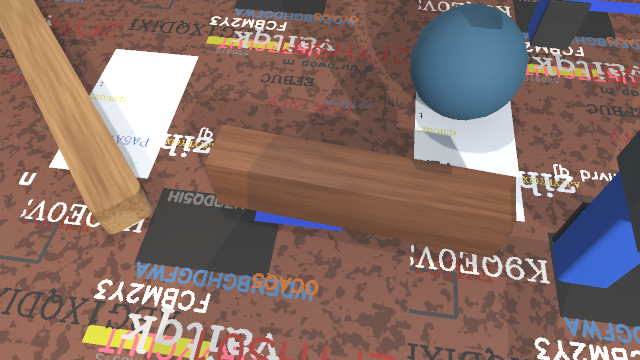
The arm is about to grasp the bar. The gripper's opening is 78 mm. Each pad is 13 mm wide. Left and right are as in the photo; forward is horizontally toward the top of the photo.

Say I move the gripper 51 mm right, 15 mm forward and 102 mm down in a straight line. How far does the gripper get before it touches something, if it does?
About 83 mm
